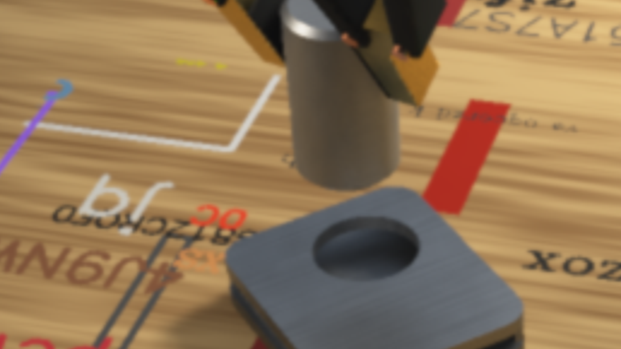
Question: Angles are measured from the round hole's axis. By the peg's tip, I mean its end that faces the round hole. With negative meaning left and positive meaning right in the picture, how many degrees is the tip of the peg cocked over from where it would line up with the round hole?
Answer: -2°
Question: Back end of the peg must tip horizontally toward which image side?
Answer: Left
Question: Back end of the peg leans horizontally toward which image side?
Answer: Right
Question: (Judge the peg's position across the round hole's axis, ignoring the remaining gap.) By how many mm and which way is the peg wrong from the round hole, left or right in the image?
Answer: 3 mm left
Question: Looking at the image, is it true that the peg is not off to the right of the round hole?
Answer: Yes
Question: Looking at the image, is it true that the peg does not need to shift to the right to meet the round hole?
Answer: No
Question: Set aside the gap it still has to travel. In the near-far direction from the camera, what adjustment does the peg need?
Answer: Move it farther from the camera.
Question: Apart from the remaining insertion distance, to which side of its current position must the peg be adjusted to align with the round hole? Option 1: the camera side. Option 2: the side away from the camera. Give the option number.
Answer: 2
